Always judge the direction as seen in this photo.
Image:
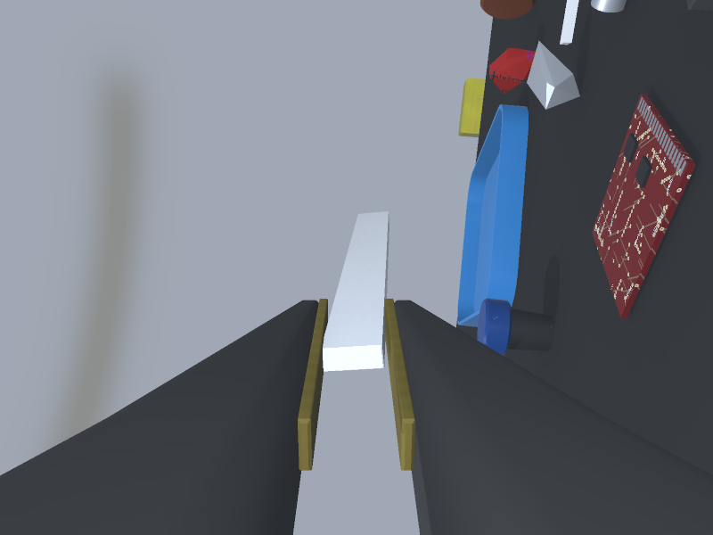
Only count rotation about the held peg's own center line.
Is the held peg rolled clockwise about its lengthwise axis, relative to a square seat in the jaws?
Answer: no
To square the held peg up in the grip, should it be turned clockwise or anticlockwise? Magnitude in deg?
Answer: clockwise, 6°
